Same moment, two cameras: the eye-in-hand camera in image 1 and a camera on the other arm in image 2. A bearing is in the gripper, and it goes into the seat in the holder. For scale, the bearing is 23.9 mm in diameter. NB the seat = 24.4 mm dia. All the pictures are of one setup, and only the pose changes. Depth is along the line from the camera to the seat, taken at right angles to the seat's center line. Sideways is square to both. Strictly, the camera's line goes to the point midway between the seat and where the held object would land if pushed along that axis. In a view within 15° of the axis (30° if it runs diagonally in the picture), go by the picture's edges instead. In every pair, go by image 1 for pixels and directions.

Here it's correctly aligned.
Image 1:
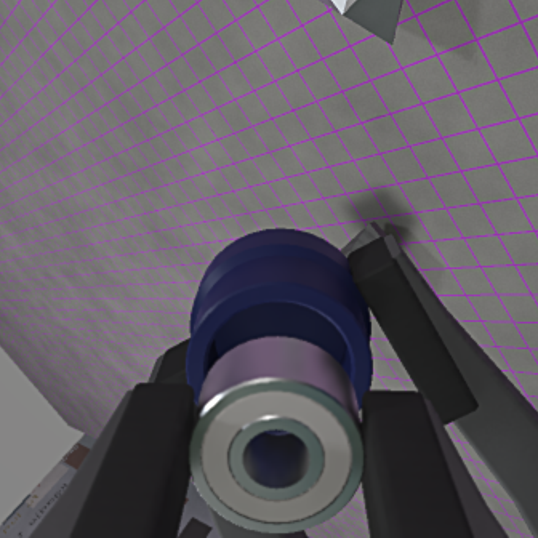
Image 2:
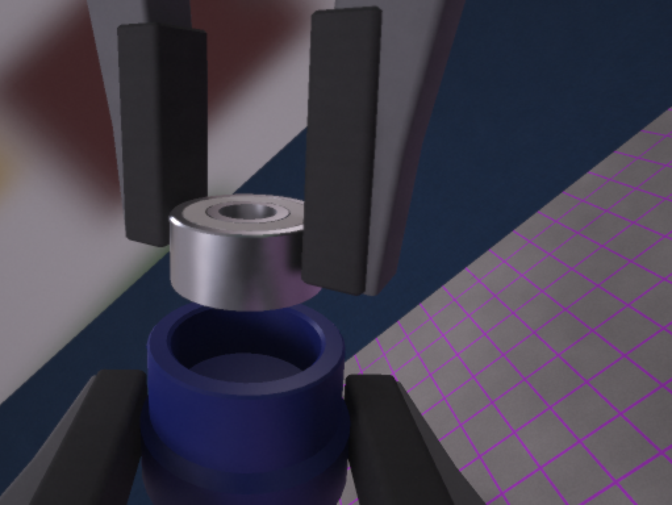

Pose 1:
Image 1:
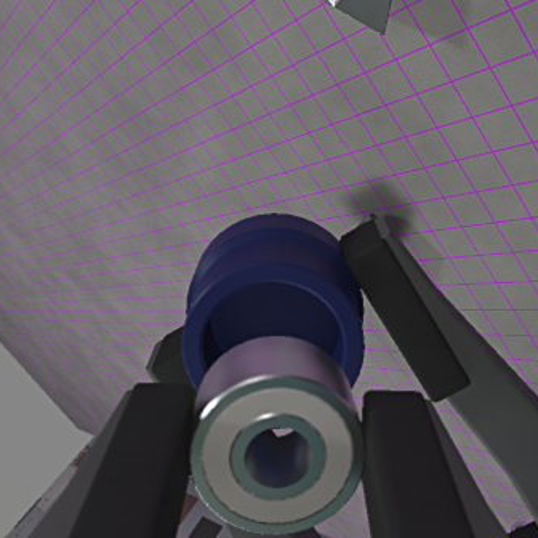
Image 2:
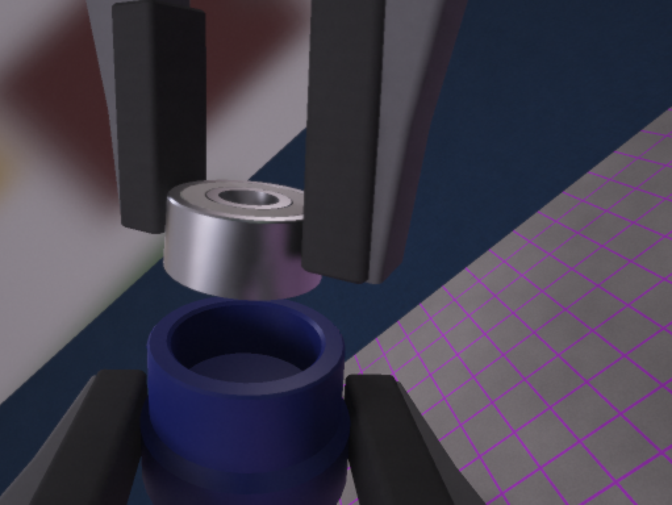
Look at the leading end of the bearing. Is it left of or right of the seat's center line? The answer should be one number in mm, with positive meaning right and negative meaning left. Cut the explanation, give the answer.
0.8

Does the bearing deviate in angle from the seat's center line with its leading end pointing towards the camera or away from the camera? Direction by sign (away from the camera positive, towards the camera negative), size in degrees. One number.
2

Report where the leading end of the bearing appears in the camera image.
(274, 409)

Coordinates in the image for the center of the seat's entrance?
(272, 349)

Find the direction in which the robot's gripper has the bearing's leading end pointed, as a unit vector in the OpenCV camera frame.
[-0.05, -0.17, 0.98]

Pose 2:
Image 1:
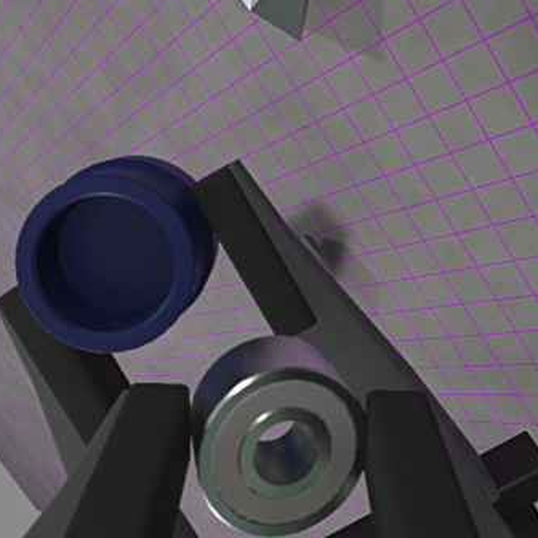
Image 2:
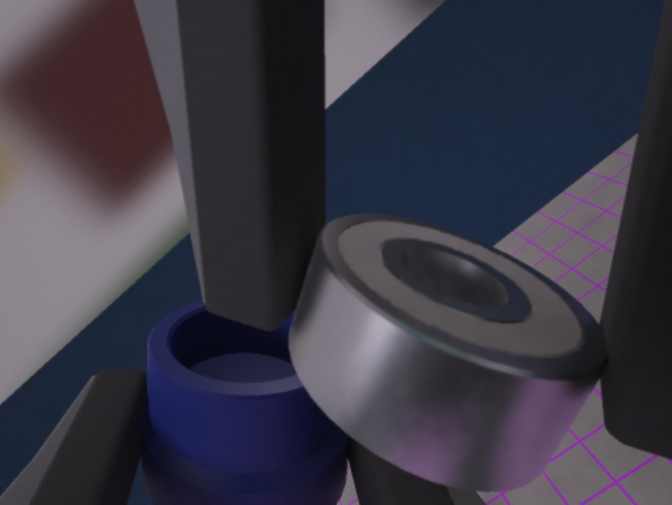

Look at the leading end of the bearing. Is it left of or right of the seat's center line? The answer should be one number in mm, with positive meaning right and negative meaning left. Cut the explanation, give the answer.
34.0

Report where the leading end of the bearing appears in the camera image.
(268, 412)

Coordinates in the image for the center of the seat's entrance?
(104, 265)

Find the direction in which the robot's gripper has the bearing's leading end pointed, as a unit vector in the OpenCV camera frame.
[-0.24, -0.09, 0.97]

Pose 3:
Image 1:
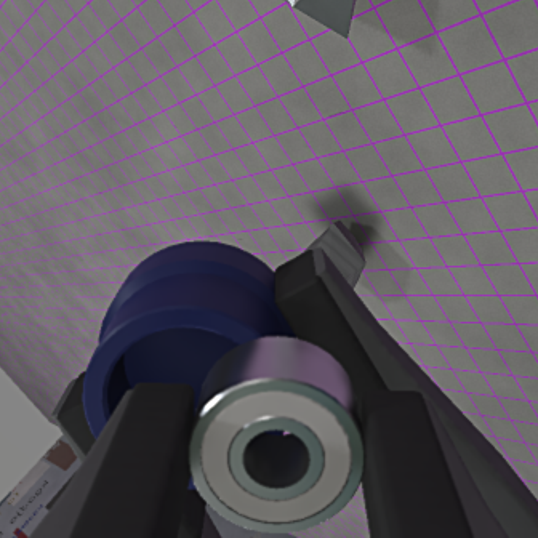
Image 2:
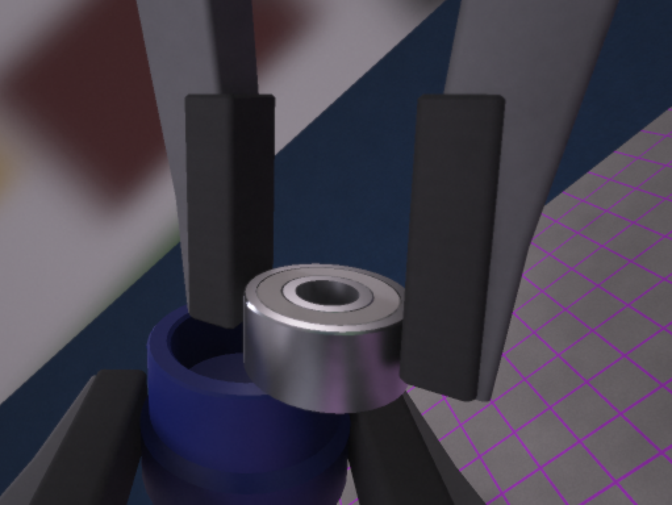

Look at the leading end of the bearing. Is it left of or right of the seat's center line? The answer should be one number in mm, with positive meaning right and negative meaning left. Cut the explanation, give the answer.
13.8

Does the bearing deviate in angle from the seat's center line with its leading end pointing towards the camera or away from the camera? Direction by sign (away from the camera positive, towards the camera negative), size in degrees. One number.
1

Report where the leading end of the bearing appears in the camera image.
(277, 408)

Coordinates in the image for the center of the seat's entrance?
(186, 402)

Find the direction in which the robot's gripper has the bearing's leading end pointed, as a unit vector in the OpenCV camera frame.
[0.02, -0.20, 0.98]
